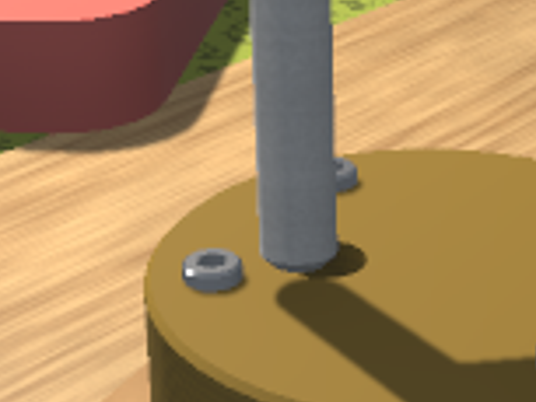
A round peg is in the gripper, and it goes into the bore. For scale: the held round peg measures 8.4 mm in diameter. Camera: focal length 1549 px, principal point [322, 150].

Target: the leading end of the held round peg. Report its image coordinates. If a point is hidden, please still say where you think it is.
[299, 263]
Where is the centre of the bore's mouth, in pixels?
[326, 259]
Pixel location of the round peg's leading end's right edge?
[325, 262]
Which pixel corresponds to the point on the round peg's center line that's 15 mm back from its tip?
[294, 130]
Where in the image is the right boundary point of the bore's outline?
[367, 258]
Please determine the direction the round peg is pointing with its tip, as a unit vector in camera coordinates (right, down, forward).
[0.03, 0.96, 0.28]
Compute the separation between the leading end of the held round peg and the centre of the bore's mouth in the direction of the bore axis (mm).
2.8
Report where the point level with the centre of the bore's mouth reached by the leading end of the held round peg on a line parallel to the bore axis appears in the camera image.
[299, 285]
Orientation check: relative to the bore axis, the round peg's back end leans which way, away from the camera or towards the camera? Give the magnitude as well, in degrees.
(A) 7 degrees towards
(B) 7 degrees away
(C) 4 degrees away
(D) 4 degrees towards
B
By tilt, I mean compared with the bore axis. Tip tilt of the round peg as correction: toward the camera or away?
As correction, the tip should be tilted 7° away from the camera.
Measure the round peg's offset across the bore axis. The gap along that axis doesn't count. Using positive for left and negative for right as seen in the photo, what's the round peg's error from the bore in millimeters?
+3.0 mm
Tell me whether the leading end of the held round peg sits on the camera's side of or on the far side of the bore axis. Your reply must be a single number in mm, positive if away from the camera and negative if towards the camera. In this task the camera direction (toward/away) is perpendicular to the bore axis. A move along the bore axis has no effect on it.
-6.1
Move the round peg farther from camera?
Yes
